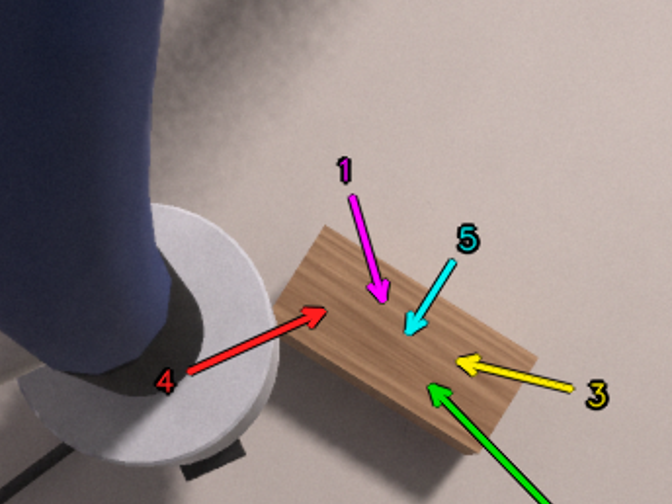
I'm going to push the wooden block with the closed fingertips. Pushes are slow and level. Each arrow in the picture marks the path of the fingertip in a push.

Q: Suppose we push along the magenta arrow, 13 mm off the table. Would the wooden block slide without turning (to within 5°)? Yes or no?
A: No
